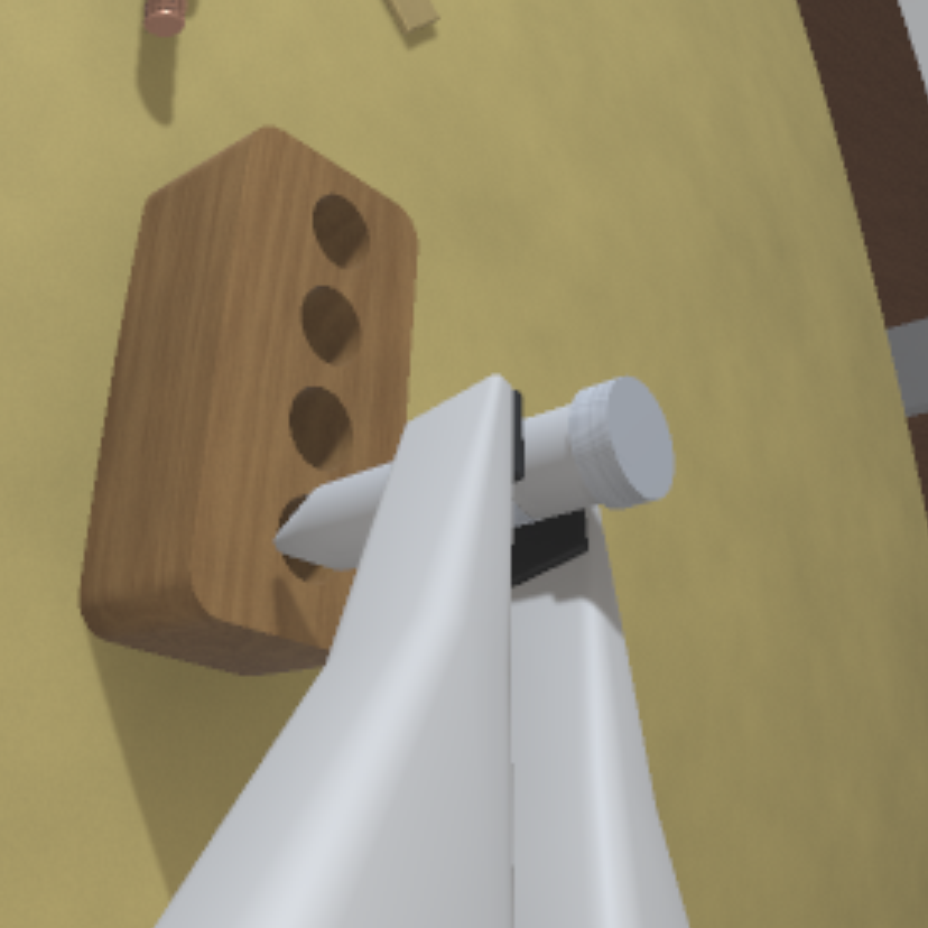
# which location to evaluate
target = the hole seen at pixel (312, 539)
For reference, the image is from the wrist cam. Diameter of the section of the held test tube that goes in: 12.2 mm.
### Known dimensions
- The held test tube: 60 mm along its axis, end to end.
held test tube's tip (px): [282, 543]
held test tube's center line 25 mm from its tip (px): [412, 504]
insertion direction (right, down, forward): [-0.78, 0.20, 0.59]
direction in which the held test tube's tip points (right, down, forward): [-0.79, 0.23, 0.56]
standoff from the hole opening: 3.3 mm
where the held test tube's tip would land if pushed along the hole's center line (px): [267, 546]
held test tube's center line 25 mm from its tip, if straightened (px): [409, 511]
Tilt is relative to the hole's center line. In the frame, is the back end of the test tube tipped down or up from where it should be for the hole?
up
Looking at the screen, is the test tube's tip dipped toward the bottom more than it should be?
Yes
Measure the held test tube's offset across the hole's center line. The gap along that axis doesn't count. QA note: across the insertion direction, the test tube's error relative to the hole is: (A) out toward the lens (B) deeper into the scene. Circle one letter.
A
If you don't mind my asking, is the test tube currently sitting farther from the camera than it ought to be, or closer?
closer
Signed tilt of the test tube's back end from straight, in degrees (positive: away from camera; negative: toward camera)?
+2°
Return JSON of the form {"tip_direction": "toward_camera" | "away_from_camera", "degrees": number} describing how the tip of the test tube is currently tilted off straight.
{"tip_direction": "toward_camera", "degrees": 2}
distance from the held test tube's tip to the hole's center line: 9.3 mm
